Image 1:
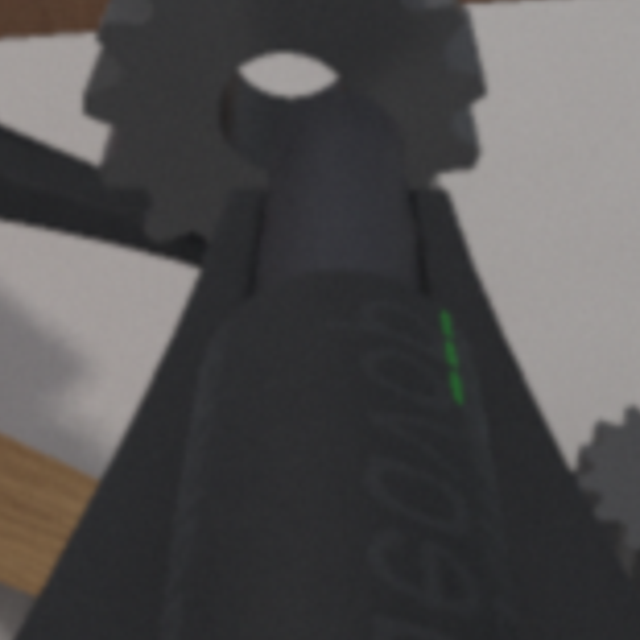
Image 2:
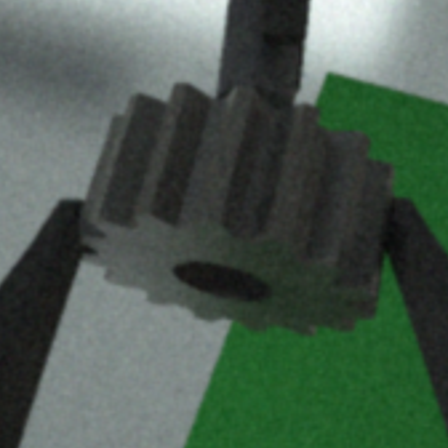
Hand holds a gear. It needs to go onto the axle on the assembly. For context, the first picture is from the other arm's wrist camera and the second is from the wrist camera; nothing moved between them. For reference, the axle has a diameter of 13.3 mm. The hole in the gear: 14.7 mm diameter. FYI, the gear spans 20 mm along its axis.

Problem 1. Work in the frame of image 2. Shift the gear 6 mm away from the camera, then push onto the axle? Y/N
No. Swing the gear's back end 7 degrees right, pivoting on its leading end. Then make that move, and guide it straight on.
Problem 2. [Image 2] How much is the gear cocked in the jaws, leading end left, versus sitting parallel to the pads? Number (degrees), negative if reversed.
-13
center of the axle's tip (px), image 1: [338, 153]
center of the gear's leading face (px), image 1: [285, 115]
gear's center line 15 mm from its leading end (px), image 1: [289, 57]
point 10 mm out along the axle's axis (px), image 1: [338, 119]
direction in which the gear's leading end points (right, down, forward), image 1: [0.00, 0.41, -0.91]
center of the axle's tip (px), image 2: [254, 107]
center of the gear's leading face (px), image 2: [251, 162]
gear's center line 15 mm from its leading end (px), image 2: [229, 252]
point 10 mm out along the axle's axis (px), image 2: [249, 160]
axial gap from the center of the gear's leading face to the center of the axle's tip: 13 mm
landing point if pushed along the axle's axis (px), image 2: [258, 89]
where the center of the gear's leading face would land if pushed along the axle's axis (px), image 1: [280, 158]
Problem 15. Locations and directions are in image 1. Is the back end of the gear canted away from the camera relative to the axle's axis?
no
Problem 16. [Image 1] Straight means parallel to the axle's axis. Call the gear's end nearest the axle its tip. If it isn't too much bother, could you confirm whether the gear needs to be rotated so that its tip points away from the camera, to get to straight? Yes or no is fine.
No
